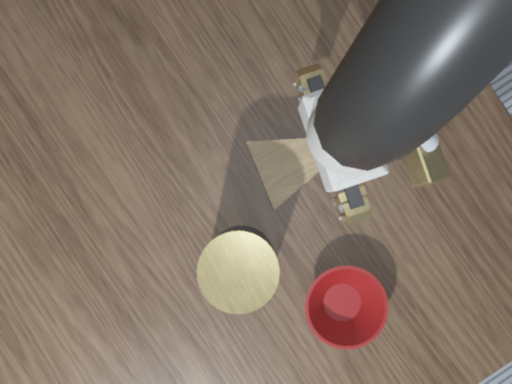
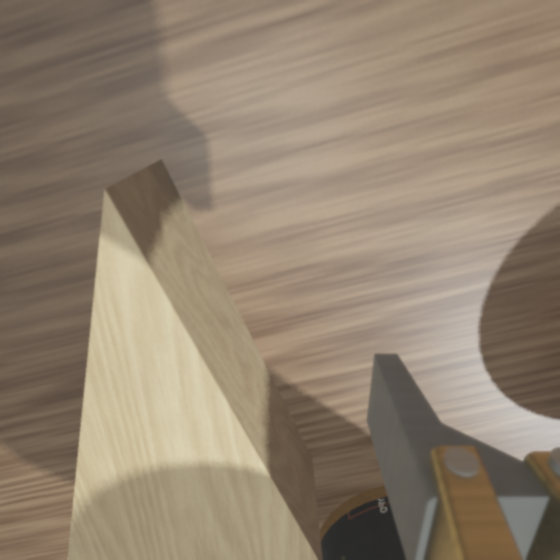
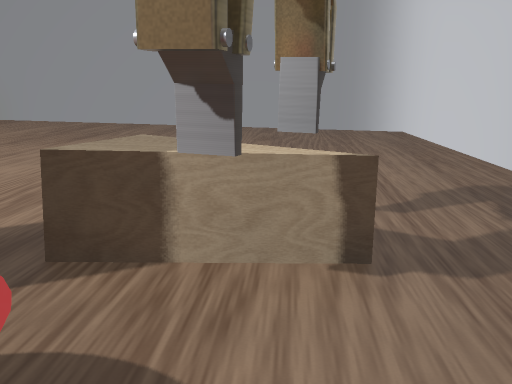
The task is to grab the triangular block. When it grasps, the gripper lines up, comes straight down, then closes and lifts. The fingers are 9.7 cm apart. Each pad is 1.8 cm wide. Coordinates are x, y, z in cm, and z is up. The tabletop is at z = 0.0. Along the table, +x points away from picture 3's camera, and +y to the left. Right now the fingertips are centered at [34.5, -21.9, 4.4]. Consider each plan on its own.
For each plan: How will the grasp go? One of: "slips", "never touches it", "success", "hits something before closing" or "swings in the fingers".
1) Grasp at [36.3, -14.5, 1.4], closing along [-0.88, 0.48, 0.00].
hits something before closing
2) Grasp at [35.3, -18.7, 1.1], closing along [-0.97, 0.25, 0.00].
success
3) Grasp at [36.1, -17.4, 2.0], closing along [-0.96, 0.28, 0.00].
success
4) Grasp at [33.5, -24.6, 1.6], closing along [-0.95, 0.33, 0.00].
success
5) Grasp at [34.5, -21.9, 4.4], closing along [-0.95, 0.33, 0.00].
never touches it
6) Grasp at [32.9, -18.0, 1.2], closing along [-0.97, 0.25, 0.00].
hits something before closing
